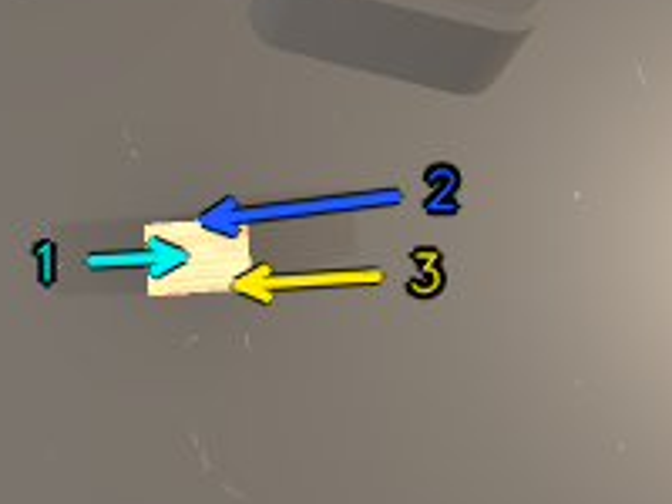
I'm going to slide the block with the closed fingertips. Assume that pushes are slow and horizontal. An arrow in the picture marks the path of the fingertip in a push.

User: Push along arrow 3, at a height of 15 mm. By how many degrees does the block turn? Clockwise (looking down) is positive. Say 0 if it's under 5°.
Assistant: 11

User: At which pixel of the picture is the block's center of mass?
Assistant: (196, 256)

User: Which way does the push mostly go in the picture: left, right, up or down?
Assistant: left

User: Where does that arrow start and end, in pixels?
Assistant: From (377, 275) to (239, 284)
